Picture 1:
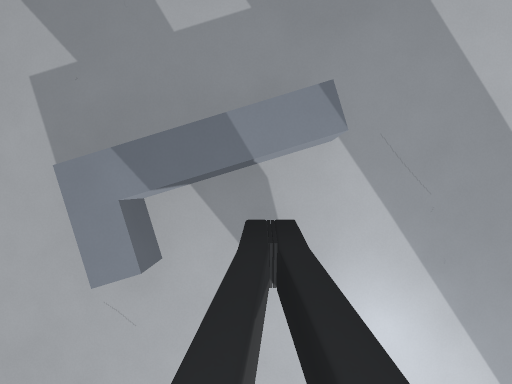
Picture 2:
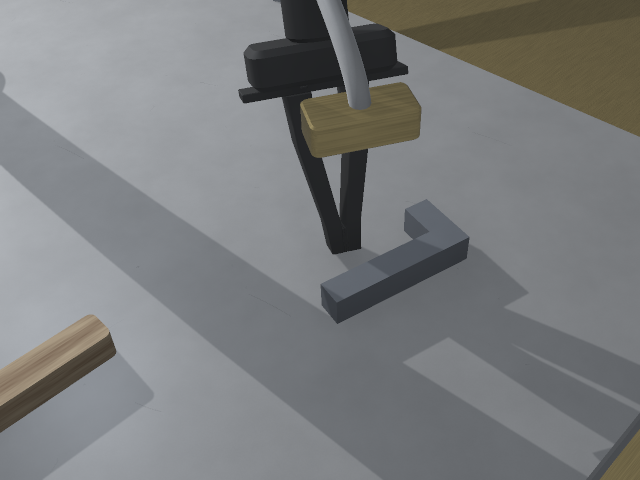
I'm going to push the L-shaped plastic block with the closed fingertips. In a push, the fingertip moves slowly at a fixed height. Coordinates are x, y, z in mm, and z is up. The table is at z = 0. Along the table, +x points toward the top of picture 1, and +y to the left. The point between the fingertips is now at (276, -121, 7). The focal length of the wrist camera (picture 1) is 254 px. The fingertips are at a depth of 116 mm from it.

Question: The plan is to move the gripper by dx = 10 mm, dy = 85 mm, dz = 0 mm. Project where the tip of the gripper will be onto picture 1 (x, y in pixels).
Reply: (85, 218)

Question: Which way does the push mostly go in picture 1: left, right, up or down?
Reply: left

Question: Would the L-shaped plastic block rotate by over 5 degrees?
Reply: Yes
